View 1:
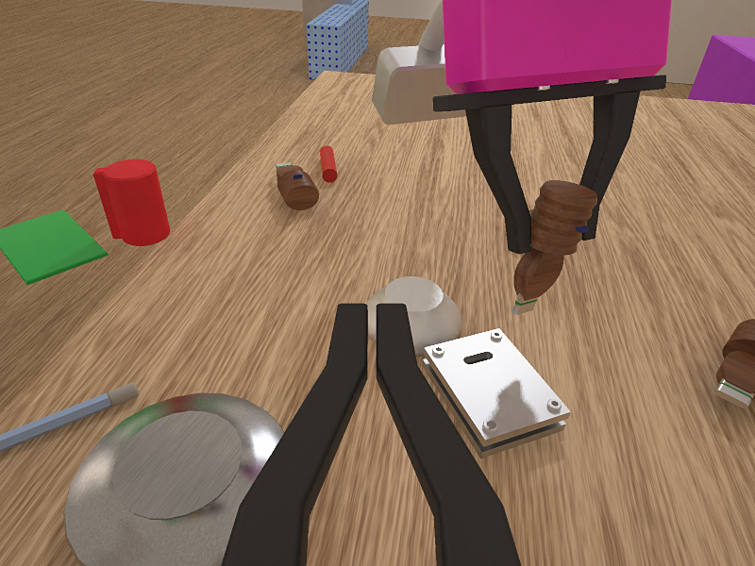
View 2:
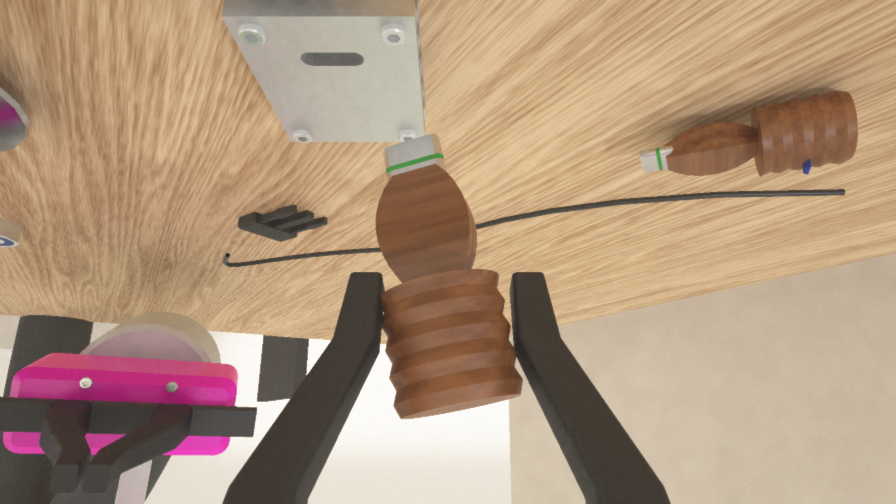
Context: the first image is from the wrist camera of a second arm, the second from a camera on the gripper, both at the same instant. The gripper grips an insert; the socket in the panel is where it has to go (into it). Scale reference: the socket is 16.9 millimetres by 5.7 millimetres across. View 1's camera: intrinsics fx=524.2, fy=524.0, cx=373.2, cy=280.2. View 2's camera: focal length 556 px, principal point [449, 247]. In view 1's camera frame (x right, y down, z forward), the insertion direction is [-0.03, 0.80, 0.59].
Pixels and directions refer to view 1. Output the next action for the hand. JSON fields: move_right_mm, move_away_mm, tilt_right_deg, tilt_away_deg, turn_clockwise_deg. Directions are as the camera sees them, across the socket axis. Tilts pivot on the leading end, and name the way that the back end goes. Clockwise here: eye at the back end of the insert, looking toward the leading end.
{"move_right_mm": -16.0, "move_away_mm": -14.4, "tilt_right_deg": -6, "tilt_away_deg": -9, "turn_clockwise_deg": 13}

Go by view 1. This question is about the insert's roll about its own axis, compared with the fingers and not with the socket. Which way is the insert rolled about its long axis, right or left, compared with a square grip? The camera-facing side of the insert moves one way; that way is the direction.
right
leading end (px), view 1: [522, 310]
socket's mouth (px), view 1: [478, 357]
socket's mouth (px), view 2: [332, 59]
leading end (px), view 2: [410, 143]
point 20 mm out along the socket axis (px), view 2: [327, 125]
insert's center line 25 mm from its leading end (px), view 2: [427, 233]
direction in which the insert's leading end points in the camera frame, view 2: [-0.19, -0.92, 0.34]
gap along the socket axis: 0.0255 m
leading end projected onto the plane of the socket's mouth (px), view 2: [412, 57]
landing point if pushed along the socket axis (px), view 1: [513, 347]
